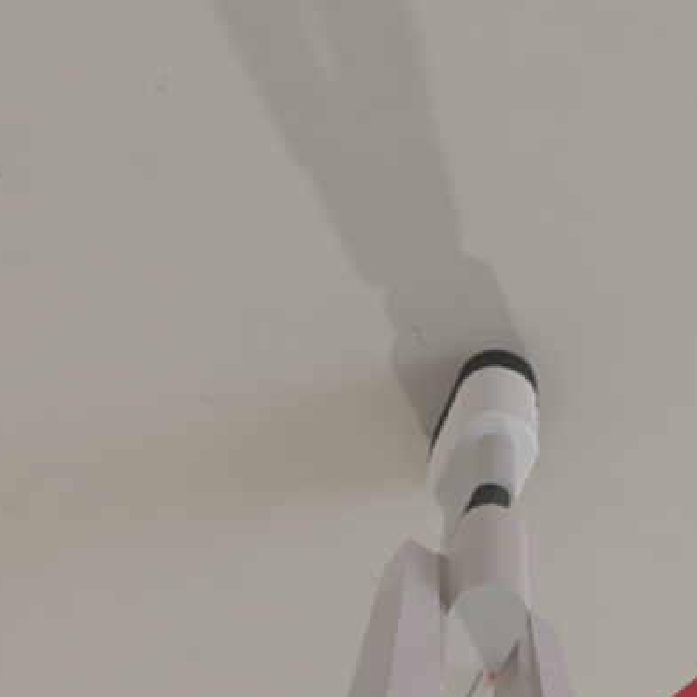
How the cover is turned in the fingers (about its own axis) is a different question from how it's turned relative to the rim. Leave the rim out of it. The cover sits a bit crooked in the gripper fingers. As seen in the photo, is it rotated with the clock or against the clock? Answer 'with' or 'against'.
against

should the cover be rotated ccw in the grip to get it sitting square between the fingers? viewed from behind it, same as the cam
no

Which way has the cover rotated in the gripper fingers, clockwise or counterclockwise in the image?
Counterclockwise
